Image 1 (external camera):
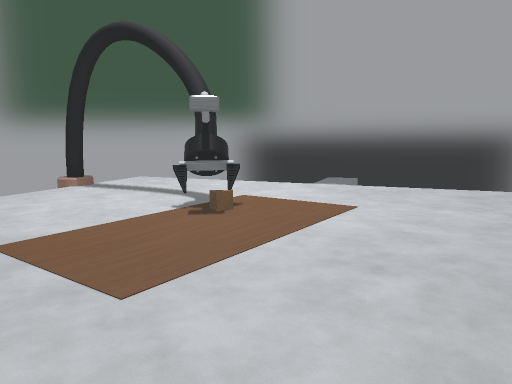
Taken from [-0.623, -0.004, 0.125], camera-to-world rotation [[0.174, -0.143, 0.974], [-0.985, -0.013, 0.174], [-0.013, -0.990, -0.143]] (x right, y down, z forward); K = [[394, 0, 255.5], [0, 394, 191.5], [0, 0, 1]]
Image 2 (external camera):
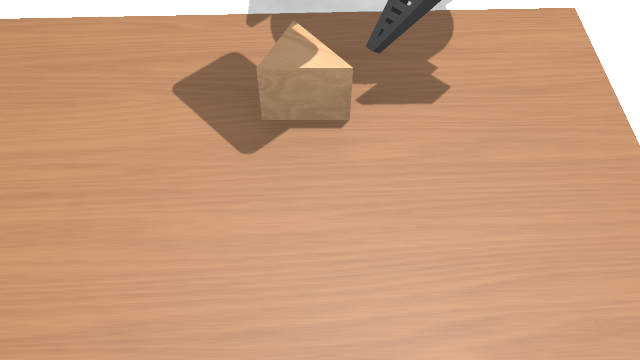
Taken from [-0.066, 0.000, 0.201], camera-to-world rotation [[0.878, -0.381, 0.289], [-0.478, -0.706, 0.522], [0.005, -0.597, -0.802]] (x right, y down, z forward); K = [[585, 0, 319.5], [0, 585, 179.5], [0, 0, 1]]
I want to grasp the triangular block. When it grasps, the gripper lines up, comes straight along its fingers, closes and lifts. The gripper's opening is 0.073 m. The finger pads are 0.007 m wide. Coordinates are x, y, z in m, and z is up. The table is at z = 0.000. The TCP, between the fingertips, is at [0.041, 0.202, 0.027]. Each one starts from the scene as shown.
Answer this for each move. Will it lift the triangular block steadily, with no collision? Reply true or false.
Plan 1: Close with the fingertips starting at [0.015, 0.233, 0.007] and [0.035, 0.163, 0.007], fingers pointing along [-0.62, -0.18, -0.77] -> false
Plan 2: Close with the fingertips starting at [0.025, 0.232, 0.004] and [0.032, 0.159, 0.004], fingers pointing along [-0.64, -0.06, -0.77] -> false
